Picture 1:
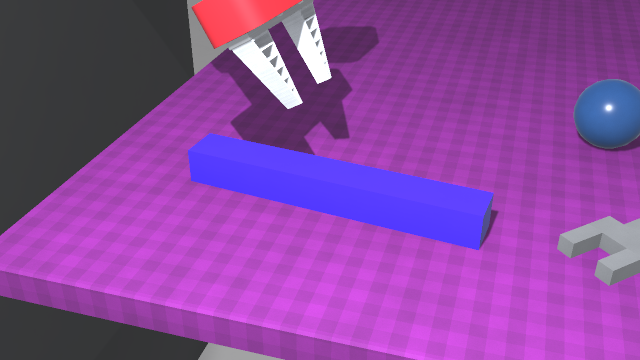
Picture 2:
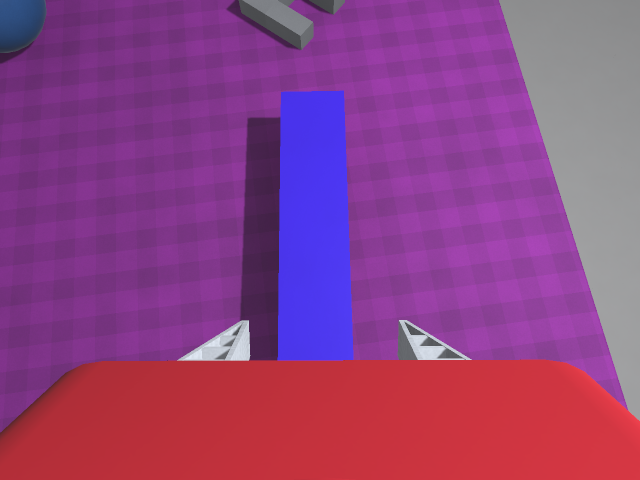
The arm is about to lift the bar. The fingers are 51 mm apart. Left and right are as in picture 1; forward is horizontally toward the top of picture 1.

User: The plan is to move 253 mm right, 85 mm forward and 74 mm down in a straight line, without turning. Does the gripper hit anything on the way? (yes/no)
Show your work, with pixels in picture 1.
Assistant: Path of the gripper's tip: (310, 92) to (581, 127)
Height above the table: 99 mm to 26 mm
After 258 mm, a finger hits the ball at (575, 111).
Answer: yes
